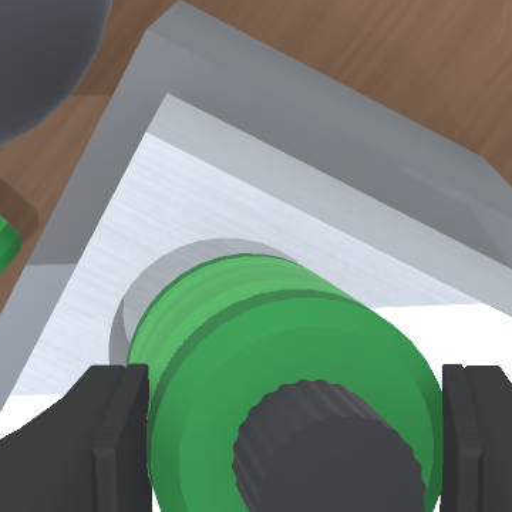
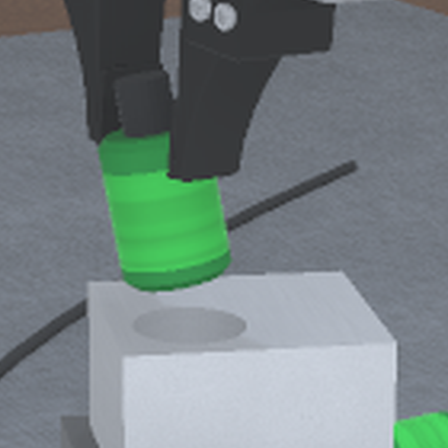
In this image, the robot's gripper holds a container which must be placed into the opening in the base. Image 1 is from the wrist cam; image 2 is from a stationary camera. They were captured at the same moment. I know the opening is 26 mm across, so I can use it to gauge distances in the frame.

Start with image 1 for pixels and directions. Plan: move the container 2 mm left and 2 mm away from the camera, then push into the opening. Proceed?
No. Swing the container's rear end 9 degrees left and 7 degrees away from the camera, pivoting on its leading end. Then make that move, and guide it straight in.
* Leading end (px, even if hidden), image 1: [243, 369]
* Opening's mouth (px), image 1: [225, 351]
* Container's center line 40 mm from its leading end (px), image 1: [324, 476]
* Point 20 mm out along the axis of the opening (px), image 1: [221, 414]
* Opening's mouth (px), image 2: [189, 325]
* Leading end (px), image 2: [179, 278]
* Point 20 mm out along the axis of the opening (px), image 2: [190, 240]
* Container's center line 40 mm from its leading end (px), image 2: [145, 104]
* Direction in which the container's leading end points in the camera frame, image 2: [0.16, 0.93, 0.33]
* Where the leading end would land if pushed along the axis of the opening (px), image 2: [178, 324]
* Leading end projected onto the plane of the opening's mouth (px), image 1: [244, 338]
